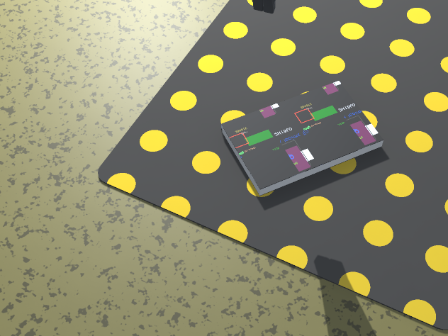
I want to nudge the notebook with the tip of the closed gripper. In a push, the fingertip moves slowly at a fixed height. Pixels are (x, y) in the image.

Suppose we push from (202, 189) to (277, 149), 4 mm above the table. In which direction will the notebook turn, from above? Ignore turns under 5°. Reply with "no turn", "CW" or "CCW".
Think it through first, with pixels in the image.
In the image, it goes mostly right.
The center of mass is at (301, 135).
The push's line passes through the center of mass.
Pushing right, through the center of mass, slides it with almost no turn.
Answer: no turn
